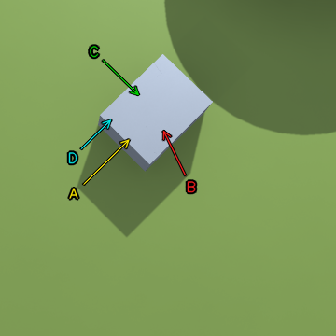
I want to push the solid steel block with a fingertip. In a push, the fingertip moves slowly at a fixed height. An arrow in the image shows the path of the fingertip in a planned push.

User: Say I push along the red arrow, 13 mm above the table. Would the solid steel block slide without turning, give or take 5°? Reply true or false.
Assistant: true
